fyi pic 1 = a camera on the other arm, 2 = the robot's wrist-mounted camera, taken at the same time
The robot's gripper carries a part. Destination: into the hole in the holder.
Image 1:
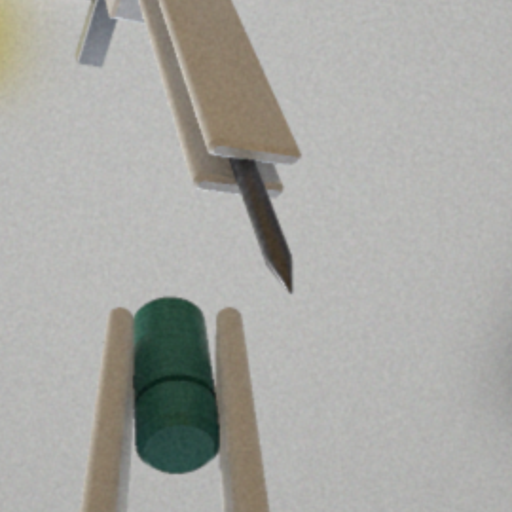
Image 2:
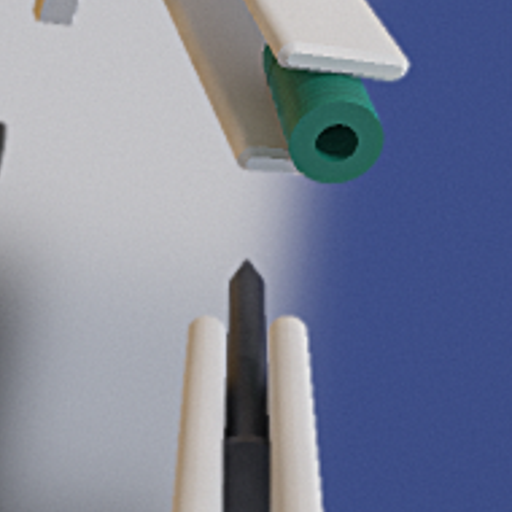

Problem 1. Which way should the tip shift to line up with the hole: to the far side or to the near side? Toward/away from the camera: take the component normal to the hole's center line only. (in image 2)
near side

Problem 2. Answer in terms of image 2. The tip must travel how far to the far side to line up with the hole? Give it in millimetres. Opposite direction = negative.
-13
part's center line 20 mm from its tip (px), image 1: [257, 203]
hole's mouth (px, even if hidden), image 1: [168, 325]

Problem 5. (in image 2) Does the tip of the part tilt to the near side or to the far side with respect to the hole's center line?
far side

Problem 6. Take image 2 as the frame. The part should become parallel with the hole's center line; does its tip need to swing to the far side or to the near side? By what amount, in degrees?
near side, 11 degrees
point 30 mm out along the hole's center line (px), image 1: [159, 215]
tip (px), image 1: [290, 292]

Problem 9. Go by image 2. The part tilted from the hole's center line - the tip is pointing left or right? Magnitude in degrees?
right, 5 degrees

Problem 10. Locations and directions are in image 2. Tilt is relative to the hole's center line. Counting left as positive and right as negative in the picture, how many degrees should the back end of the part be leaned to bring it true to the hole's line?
-5°
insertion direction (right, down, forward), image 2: [-0.11, -0.46, 0.88]
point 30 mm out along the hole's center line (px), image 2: [395, 300]
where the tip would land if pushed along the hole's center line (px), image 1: [290, 293]
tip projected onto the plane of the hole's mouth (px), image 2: [246, 260]
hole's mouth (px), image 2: [336, 143]
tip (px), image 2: [246, 260]
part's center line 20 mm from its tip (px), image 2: [246, 345]
